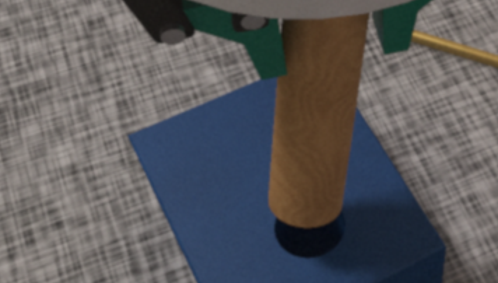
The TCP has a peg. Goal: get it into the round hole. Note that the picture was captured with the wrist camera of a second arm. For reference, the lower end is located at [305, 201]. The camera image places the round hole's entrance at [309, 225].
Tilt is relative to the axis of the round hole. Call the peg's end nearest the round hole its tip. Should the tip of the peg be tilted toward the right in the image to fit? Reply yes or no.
yes

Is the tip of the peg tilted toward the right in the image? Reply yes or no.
no

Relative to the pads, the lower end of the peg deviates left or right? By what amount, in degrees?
Left, 12 deg

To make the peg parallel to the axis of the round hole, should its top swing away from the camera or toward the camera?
Toward

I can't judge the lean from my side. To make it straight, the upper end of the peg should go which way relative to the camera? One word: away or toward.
toward
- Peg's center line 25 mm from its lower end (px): [314, 123]
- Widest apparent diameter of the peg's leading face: 74 px
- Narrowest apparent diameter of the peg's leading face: 50 px
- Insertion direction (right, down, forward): [-0.05, 0.54, 0.84]
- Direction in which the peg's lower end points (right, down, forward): [-0.18, 0.78, 0.61]
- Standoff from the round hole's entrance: 14 mm
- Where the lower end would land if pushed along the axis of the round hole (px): [309, 226]
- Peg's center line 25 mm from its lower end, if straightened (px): [296, 149]
